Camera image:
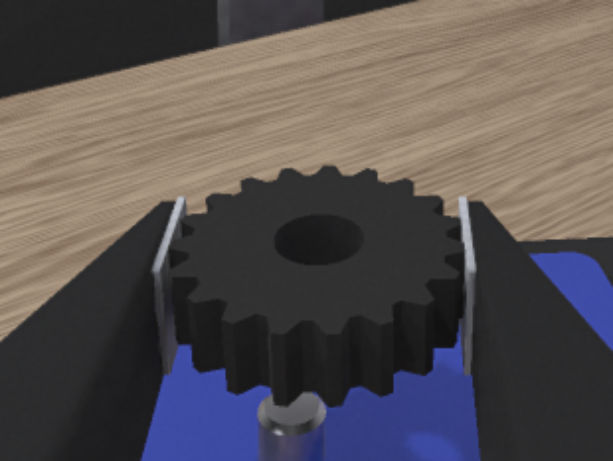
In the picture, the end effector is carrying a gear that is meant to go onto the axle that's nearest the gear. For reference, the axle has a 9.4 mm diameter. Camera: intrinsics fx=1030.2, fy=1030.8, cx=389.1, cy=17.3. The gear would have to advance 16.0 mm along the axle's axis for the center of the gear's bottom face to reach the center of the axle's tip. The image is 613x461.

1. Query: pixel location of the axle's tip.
[291, 405]

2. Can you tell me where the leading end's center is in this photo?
[320, 304]

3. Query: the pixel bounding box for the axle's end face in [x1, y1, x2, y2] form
[264, 387, 319, 425]

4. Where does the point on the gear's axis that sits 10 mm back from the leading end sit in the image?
[319, 240]

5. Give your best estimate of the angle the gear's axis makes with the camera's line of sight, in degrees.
53 degrees

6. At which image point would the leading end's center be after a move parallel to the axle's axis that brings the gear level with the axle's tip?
[318, 403]

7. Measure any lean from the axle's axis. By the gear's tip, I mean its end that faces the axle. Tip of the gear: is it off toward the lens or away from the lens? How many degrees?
Away from the lens, 2°

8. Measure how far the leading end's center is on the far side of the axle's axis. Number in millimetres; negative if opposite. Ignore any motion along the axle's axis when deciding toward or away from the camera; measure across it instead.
0

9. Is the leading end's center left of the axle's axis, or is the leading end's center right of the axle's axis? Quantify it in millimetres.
Right, 4 mm

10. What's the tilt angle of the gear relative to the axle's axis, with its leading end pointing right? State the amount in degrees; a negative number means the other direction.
2

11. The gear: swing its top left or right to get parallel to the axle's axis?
Right
